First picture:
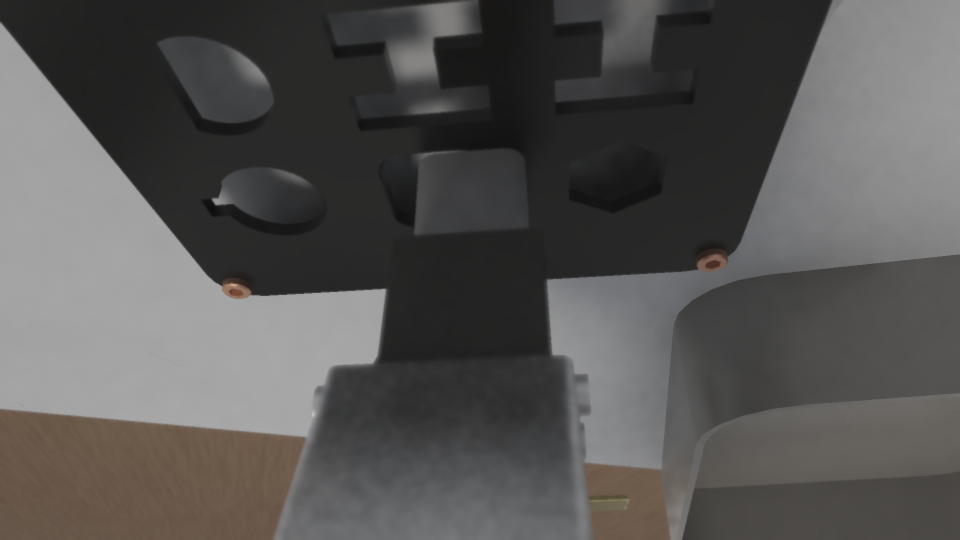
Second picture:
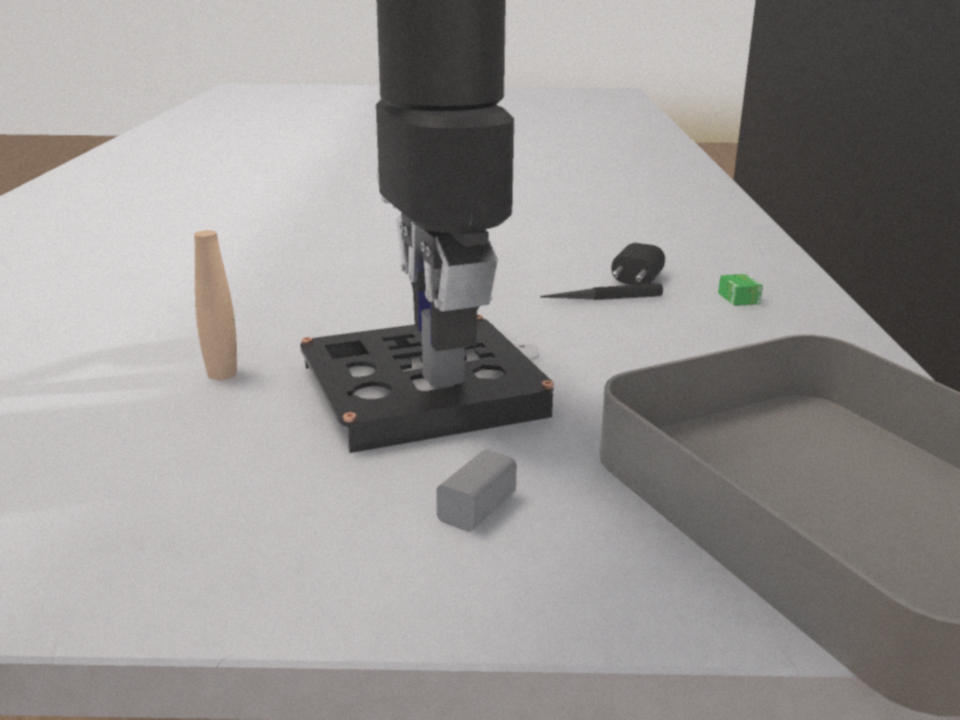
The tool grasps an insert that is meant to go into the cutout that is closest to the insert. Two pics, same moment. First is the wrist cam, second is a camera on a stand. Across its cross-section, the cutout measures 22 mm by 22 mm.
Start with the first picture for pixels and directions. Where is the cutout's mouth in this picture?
[441, 191]
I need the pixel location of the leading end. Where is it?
[475, 186]
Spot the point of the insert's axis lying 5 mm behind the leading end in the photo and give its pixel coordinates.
[475, 206]
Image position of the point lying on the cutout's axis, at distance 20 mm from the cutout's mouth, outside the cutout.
[437, 274]
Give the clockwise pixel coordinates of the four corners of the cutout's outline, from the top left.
[375, 158], [490, 149], [499, 221], [398, 228]
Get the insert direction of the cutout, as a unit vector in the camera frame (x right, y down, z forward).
[0.00, -0.83, 0.56]
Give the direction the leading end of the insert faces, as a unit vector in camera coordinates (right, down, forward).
[0.00, -0.83, 0.55]
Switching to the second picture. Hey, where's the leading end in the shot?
[443, 377]
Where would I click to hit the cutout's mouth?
[432, 380]
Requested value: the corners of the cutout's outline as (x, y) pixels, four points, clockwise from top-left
[408, 375], [444, 370], [457, 385], [419, 391]
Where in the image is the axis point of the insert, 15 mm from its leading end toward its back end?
[443, 353]
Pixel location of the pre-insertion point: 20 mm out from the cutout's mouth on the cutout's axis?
[431, 348]
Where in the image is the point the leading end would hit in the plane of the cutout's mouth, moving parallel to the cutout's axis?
[443, 378]
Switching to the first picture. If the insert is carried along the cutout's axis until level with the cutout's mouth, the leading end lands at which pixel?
[475, 185]
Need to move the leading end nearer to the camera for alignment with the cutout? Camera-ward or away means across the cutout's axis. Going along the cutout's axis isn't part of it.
No
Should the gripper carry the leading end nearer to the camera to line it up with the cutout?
No
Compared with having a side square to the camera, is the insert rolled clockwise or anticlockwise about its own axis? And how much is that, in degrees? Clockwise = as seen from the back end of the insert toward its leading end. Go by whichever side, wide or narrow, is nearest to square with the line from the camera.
Anticlockwise, 6 degrees
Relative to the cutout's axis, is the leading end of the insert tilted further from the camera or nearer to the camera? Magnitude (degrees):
0 degrees
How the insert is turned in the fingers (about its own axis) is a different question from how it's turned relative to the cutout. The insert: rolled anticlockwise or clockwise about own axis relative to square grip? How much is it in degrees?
0 degrees
